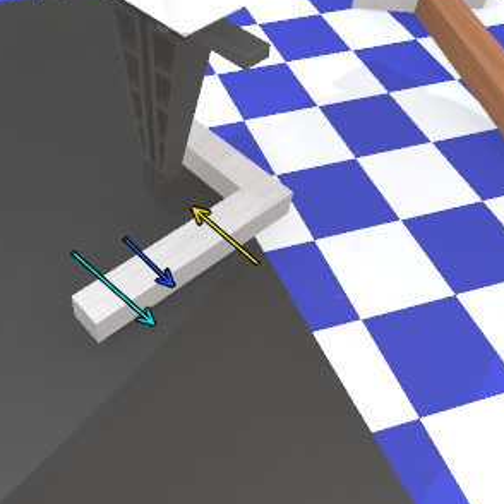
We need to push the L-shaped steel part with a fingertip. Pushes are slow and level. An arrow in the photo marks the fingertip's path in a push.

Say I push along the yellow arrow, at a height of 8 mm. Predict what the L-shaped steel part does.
It slides along with almost no turn.
